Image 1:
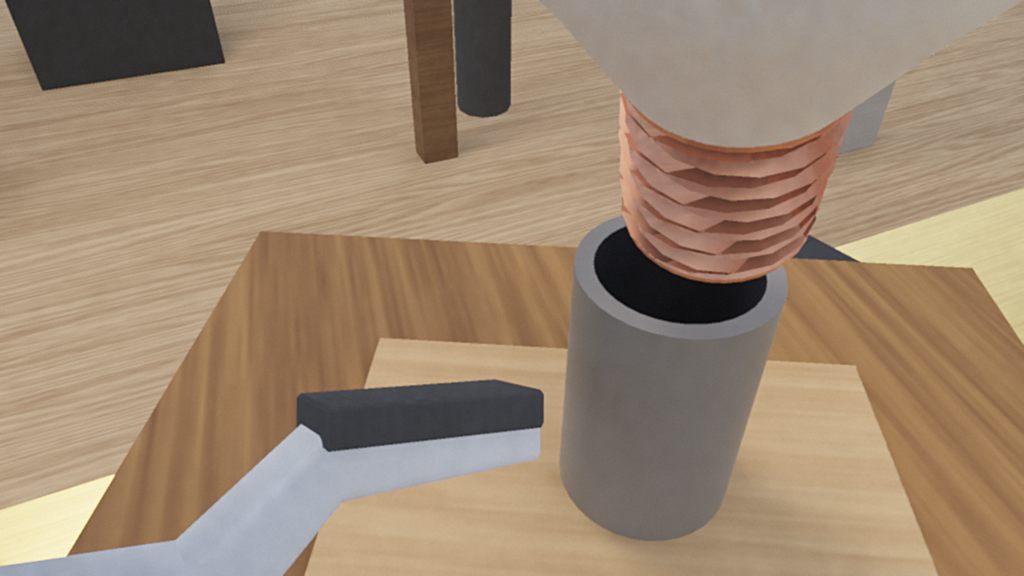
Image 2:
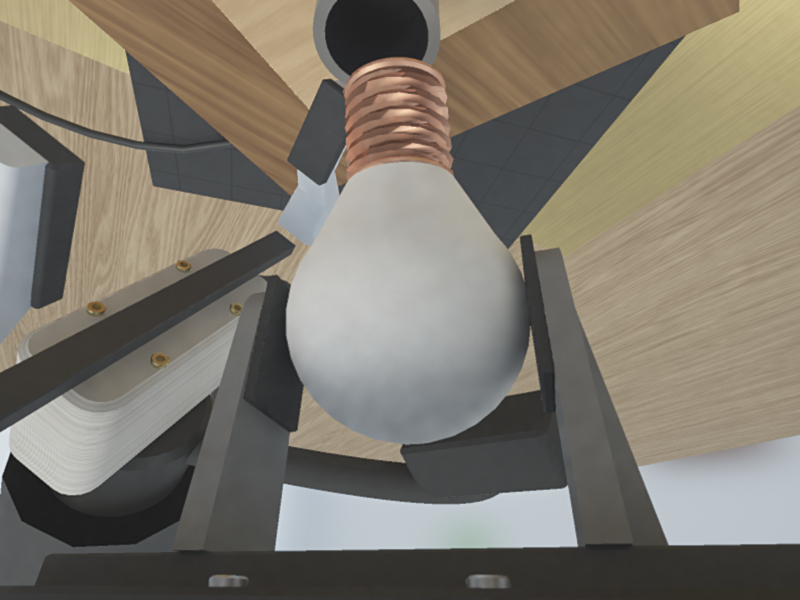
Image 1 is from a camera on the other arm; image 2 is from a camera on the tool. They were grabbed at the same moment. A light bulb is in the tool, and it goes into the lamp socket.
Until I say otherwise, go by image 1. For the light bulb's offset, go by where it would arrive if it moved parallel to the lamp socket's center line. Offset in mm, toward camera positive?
5 mm
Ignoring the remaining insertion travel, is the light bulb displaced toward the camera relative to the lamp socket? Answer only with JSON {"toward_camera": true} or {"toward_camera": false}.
{"toward_camera": true}
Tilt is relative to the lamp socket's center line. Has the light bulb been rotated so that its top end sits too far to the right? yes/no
no
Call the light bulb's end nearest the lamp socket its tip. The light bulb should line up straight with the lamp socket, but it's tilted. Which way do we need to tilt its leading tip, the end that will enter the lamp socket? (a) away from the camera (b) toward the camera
b
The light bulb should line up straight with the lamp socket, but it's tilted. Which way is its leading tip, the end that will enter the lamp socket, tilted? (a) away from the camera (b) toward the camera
a
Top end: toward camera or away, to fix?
away
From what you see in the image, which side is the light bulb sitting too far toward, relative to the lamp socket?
The right
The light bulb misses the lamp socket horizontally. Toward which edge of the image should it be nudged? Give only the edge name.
left
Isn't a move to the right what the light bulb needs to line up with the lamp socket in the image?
No
